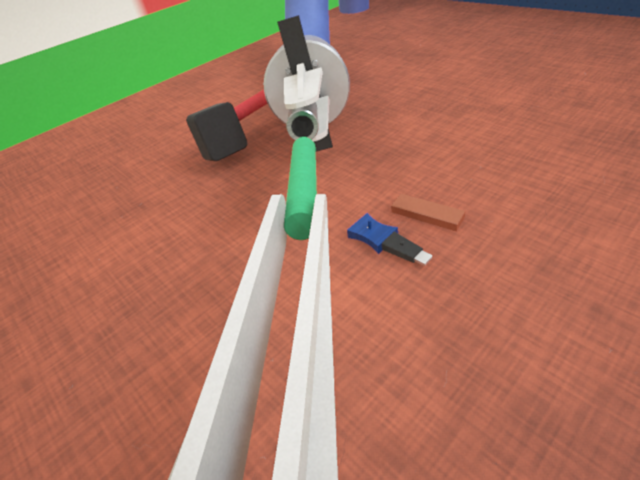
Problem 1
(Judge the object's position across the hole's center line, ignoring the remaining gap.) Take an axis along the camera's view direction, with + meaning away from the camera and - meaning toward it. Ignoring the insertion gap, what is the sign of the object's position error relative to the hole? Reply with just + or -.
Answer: +
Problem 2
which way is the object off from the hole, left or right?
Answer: right
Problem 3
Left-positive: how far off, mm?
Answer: -1.3 mm
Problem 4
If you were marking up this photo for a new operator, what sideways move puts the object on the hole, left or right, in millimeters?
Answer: Left, 1.3 mm
